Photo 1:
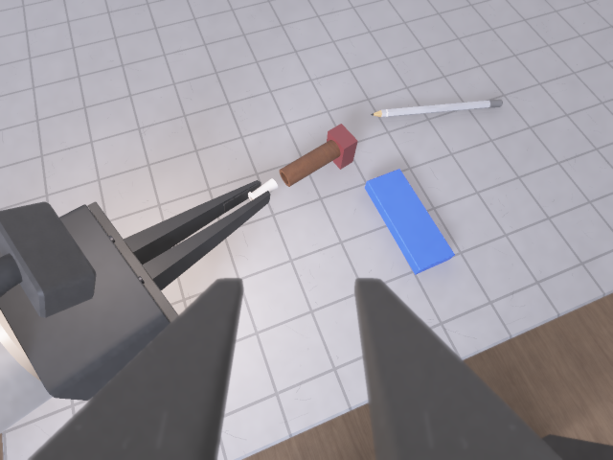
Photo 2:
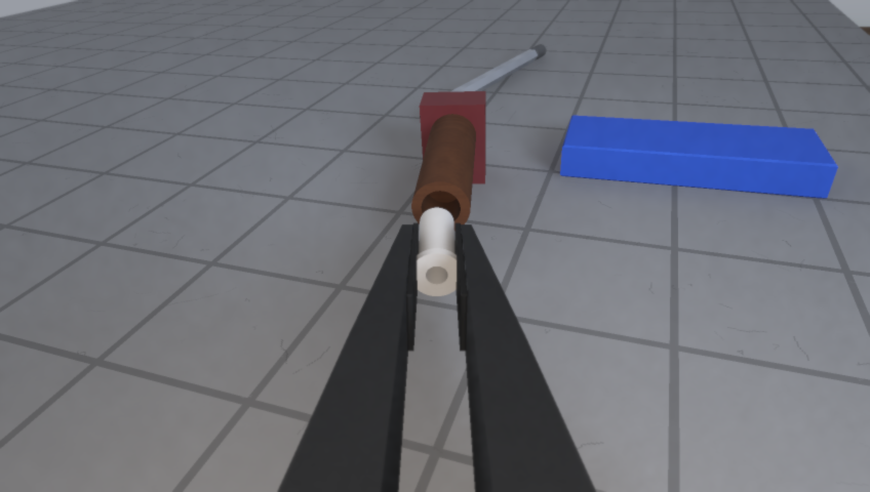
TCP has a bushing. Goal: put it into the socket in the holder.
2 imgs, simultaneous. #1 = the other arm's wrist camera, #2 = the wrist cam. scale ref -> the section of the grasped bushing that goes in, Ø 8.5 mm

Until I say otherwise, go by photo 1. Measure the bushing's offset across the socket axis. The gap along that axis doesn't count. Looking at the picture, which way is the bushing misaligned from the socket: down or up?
Up

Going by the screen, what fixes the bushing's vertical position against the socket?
Bring it lower

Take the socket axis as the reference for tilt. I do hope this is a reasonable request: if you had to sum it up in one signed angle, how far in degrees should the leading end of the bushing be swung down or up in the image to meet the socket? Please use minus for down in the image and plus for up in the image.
-4.5°

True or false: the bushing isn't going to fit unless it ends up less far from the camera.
False

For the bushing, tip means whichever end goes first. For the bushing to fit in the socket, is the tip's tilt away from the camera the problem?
Yes

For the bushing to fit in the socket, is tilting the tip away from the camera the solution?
No
